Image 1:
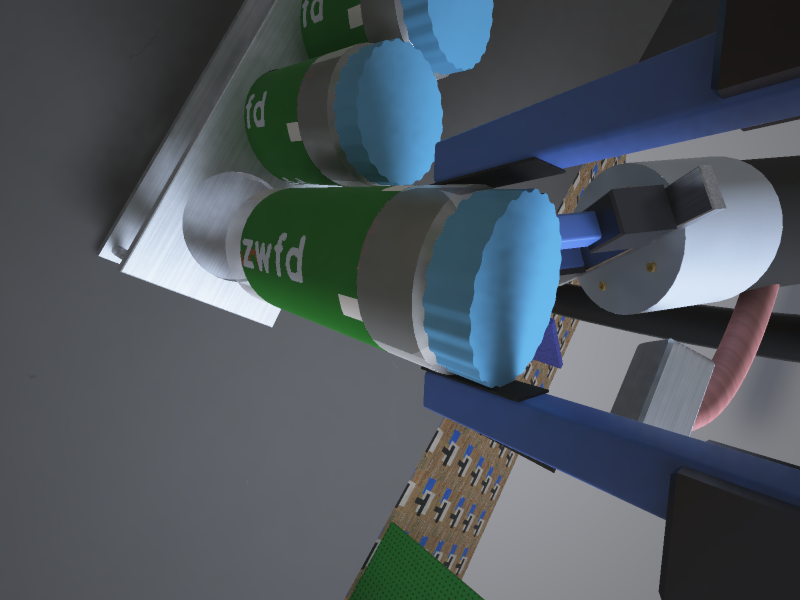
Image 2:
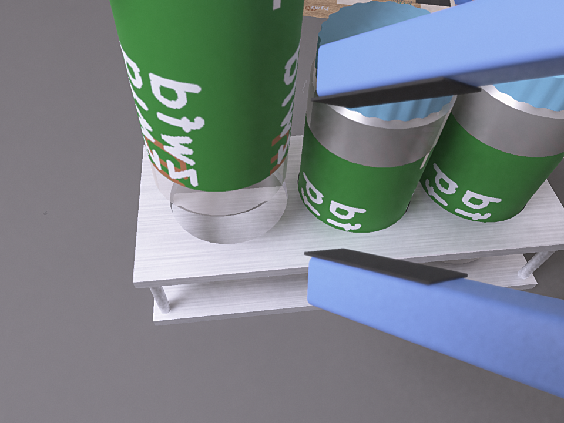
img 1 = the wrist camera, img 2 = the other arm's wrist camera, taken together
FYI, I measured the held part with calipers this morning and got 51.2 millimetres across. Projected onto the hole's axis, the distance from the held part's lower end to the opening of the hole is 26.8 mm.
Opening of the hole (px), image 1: (242, 229)
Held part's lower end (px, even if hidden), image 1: (282, 247)
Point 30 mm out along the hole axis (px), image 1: (275, 236)
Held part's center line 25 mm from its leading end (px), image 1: (314, 253)
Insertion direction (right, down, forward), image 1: [-0.75, -0.24, 0.62]
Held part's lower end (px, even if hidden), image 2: (220, 167)
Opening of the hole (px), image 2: (229, 194)
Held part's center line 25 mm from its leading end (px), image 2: (217, 117)
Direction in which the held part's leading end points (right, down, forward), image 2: [-0.06, 0.61, 0.79]
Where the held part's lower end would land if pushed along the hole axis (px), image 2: (225, 207)
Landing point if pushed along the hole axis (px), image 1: (253, 240)
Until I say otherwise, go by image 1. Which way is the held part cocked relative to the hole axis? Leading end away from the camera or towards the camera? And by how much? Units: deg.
1.8 degrees away
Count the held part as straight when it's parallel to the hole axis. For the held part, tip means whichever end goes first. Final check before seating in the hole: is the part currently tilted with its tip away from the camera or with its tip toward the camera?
It is tilted with its tip 1.8° away from the camera.
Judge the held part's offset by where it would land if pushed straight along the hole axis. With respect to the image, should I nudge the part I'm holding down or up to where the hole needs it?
up
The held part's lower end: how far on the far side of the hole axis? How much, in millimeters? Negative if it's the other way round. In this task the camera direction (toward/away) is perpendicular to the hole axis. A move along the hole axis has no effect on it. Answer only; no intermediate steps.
6.4
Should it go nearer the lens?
Yes
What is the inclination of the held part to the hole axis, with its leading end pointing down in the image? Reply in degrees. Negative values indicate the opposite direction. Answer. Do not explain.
2.3
